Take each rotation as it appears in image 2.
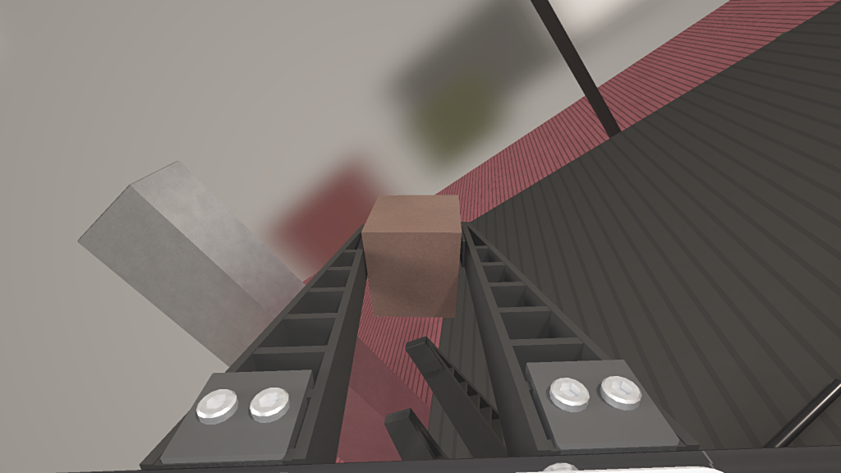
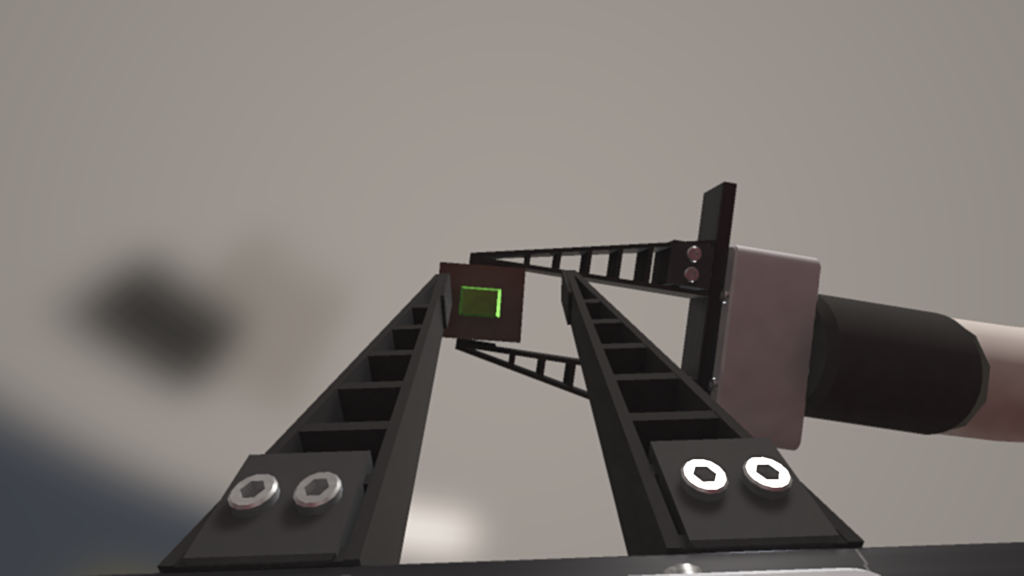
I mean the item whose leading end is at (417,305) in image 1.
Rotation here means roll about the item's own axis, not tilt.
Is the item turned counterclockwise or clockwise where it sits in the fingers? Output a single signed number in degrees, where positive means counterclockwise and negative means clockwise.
5
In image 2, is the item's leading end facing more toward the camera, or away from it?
toward
